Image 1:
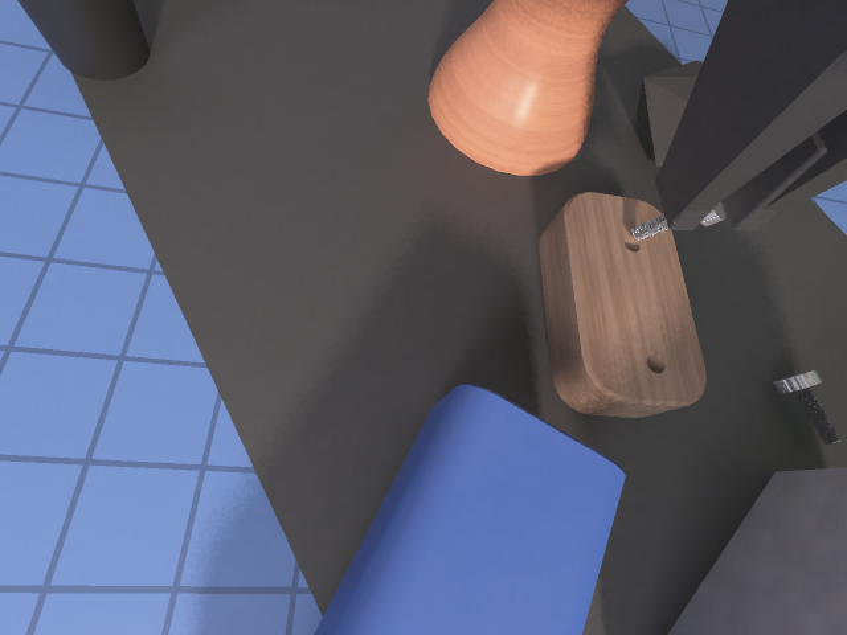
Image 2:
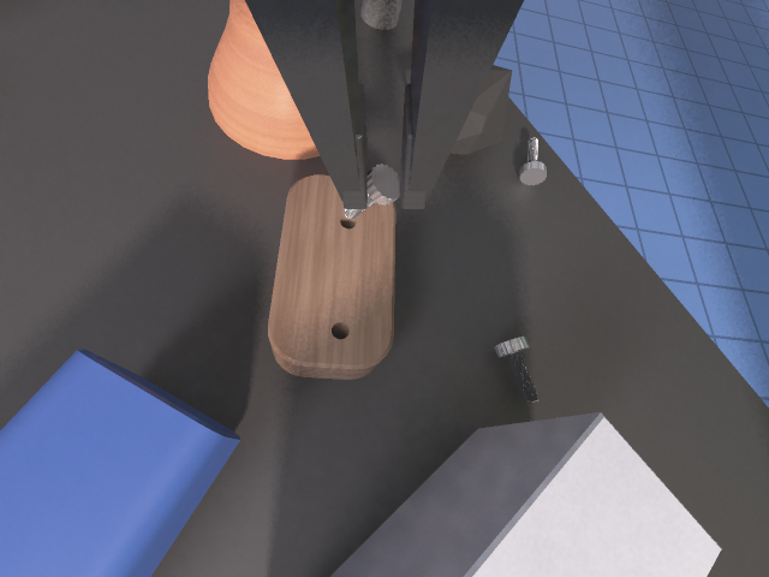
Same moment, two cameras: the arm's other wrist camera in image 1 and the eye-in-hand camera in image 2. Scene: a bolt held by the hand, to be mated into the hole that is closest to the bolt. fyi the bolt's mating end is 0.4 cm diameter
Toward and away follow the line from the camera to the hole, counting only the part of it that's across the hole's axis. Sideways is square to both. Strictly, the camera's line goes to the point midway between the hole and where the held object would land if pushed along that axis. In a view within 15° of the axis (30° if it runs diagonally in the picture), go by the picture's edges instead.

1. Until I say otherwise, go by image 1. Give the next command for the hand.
Swing the bolt's top 18° toward the top of the picture and 17° toward the viewer, pivoting on its tip. Move the bolt 1 mm toward the bottom of the picture and 1 mm toward the viewer. Then push it straight in.
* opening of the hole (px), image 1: (632, 244)
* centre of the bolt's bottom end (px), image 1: (636, 234)
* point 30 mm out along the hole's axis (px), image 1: (730, 161)
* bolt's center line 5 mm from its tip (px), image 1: (655, 226)
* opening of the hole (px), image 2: (348, 222)
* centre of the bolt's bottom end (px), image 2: (349, 213)
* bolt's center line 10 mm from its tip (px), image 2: (368, 196)
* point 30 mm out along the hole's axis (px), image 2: (363, 146)
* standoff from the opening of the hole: 2 mm
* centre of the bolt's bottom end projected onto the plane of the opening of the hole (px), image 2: (348, 217)
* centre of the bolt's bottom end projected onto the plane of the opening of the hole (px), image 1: (631, 238)
